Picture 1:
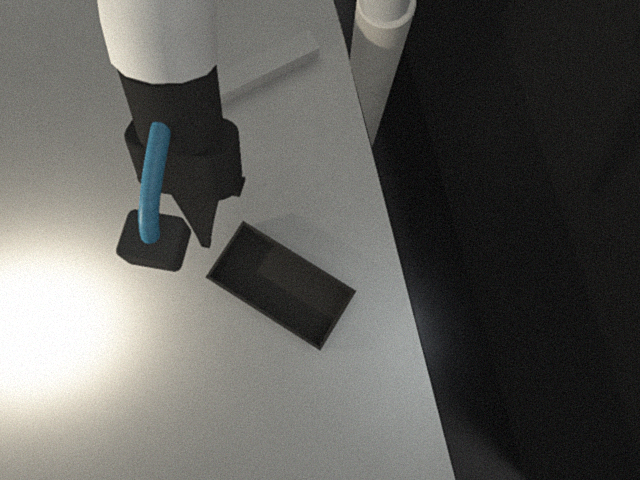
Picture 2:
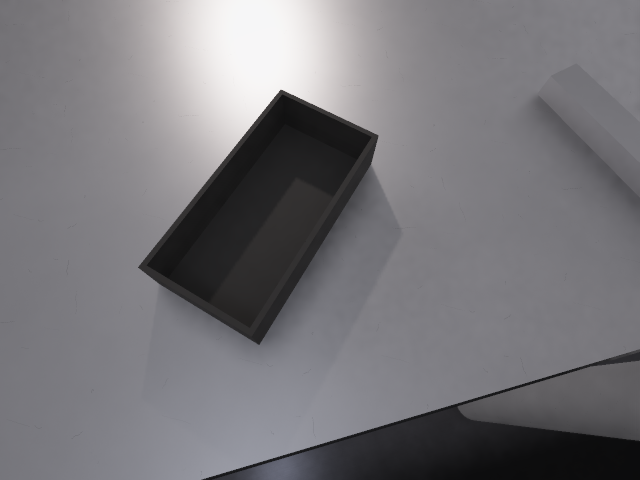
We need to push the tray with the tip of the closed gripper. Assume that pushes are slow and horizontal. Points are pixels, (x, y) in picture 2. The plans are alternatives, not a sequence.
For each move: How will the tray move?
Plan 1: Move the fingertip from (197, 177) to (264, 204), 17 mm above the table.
It slides along with almost no turn.
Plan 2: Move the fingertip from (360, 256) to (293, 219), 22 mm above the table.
It slides along with almost no turn.
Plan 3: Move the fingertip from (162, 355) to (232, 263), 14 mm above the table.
It slides along with almost no turn.
